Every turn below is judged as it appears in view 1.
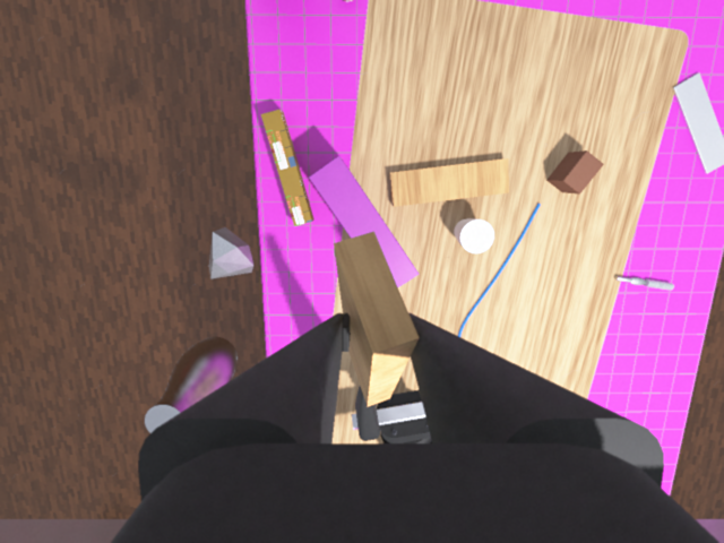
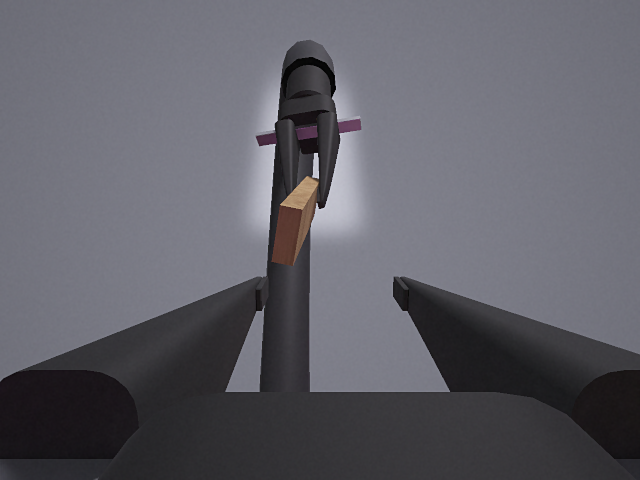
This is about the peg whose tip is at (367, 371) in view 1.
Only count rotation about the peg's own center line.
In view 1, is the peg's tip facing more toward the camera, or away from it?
away
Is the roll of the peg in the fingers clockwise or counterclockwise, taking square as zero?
counterclockwise
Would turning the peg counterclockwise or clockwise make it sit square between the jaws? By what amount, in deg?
clockwise, 19.2°
